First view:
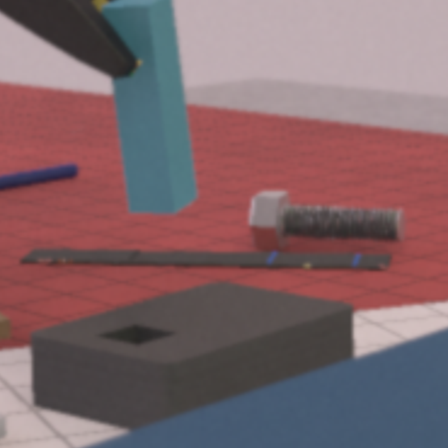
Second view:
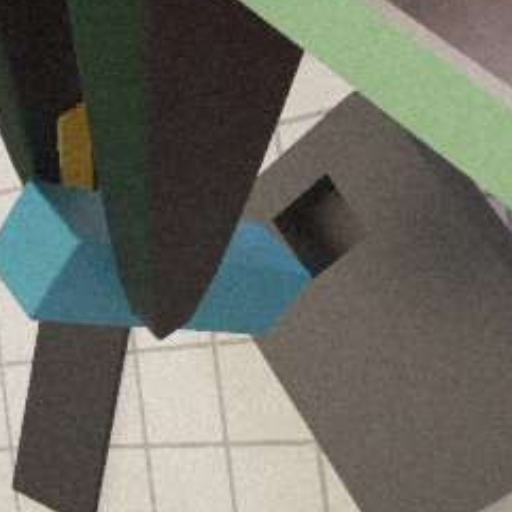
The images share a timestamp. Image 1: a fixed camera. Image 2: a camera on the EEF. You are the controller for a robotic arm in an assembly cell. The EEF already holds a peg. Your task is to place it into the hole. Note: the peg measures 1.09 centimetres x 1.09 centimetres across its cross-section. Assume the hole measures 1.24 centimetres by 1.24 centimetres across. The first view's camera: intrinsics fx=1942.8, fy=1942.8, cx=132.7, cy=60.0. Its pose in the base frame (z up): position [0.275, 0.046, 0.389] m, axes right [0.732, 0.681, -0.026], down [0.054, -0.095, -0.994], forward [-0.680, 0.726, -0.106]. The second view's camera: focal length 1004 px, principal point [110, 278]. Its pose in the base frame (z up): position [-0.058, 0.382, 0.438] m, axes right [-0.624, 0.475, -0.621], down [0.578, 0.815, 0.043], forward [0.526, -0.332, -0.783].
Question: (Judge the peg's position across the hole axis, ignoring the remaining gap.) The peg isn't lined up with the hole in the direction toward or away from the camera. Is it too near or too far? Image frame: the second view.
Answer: Too near

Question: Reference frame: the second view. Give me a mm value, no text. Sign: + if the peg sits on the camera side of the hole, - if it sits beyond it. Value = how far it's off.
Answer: 4.4

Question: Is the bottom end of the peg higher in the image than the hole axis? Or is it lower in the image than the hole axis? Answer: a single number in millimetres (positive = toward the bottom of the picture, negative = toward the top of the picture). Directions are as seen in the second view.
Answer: 7.6

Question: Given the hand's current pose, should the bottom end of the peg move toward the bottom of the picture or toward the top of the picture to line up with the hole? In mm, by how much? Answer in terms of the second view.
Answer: 7.6 mm up

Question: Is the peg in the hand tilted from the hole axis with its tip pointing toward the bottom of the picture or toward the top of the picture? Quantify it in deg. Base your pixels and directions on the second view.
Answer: 7° down

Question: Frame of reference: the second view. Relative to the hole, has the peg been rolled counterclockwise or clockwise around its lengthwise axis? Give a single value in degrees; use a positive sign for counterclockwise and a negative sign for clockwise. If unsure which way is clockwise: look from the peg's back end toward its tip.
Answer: 15

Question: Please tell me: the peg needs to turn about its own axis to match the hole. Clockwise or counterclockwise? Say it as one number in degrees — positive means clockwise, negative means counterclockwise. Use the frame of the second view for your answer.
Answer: 15

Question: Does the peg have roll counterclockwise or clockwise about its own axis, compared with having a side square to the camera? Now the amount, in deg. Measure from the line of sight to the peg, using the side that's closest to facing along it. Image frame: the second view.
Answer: 34° clockwise

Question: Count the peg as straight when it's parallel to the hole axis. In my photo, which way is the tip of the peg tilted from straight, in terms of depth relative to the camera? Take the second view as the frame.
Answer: Toward the camera

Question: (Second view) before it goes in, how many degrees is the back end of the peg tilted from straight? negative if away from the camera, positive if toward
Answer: -4°
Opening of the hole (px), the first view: [136, 334]
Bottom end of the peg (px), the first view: [163, 206]
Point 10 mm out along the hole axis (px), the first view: [135, 287]
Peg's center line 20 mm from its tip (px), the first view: [151, 114]
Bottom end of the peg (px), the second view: [264, 280]
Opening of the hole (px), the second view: [319, 226]
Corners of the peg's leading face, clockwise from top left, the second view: [263, 225], [312, 275], [266, 335], [220, 284]
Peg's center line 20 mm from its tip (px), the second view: [174, 268]
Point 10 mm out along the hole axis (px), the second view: [289, 227]
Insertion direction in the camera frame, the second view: [0.62, -0.04, 0.78]
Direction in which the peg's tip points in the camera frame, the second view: [0.68, 0.08, 0.73]
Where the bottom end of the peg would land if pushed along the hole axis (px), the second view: [346, 273]
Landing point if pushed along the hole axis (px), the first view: [166, 326]

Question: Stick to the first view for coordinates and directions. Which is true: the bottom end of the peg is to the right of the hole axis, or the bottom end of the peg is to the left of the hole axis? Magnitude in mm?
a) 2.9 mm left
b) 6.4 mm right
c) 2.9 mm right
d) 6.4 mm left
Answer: b

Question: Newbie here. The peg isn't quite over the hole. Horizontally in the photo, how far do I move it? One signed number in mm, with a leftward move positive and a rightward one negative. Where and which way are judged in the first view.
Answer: +6.4 mm

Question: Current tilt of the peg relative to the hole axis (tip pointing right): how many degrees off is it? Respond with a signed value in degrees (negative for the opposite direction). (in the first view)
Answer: 6

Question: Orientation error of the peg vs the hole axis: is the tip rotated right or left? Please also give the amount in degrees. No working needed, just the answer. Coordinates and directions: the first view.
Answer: 6° right

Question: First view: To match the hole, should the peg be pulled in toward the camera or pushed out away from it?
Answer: Pulled in
